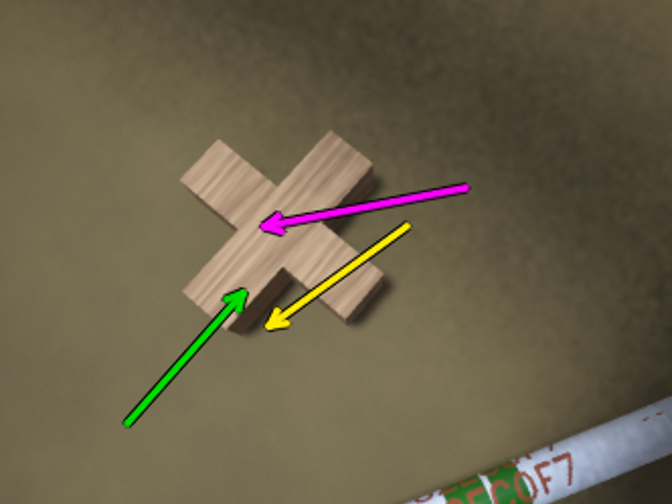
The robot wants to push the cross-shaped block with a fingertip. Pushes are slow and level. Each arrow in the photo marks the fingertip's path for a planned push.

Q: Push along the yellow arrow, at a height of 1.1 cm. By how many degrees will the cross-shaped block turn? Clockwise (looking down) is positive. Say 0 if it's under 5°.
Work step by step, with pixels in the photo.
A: The push goes from [407, 226] to [269, 326].
In the photo, it goes mostly left.
The center of mass is at [285, 235].
The push's line passes below the center of mass.
Pushing left, below the center of mass, turns it clockwise.
Answer: 57
